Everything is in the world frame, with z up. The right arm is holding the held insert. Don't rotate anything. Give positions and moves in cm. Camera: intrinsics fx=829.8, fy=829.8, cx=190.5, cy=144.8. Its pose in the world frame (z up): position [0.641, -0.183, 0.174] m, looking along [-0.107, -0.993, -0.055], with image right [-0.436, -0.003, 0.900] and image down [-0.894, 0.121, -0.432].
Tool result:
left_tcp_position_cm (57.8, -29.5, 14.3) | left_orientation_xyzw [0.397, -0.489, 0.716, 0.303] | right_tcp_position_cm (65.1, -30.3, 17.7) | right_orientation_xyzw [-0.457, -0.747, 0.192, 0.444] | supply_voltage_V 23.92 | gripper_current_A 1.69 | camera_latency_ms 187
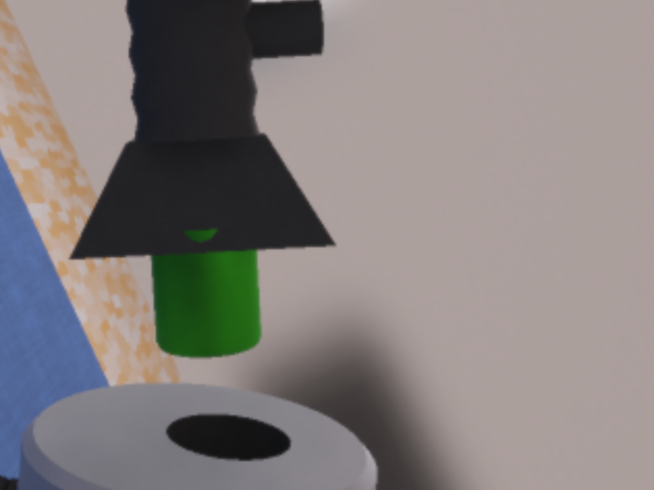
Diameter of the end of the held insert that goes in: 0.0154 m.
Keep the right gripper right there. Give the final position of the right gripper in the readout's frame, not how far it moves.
(65.1, -30.3, 17.7)
